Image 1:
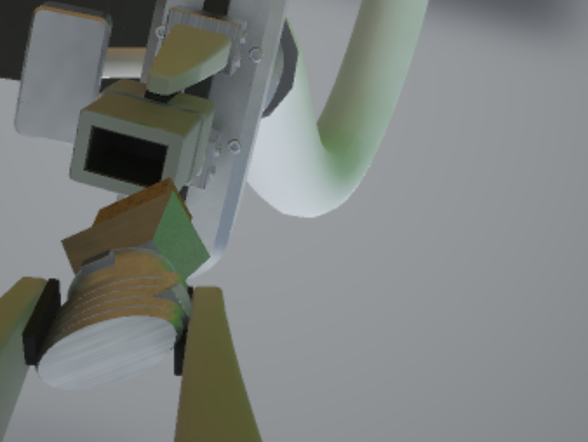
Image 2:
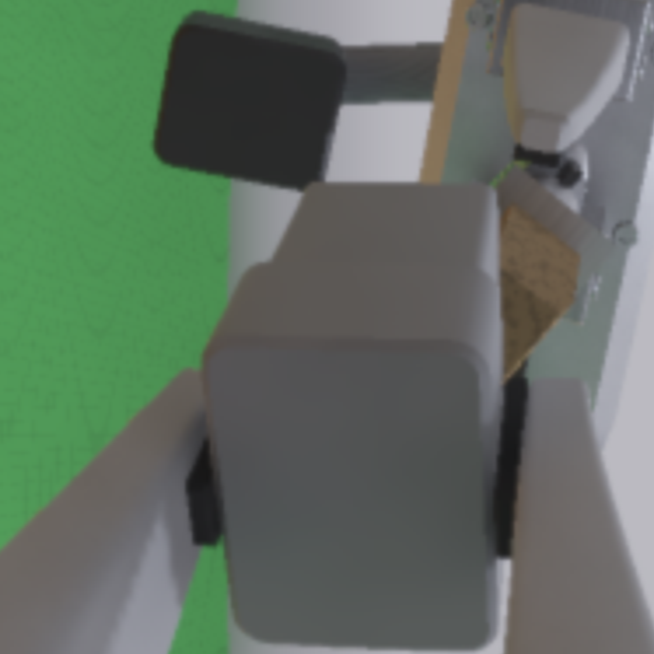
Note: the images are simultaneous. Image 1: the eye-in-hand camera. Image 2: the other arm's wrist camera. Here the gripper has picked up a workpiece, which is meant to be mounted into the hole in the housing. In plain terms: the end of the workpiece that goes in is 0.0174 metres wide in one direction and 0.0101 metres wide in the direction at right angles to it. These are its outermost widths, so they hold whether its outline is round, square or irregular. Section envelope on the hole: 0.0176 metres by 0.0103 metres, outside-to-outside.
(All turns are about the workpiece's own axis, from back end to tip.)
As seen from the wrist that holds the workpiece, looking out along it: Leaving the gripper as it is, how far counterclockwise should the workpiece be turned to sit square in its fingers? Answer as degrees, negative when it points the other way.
-27.8

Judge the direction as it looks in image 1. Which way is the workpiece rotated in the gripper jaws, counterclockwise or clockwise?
counterclockwise

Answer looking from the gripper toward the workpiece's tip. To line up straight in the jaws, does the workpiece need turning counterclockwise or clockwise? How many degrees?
clockwise, 27.8 degrees

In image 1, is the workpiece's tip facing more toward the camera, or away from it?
away

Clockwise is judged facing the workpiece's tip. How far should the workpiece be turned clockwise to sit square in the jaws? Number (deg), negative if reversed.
-27.8
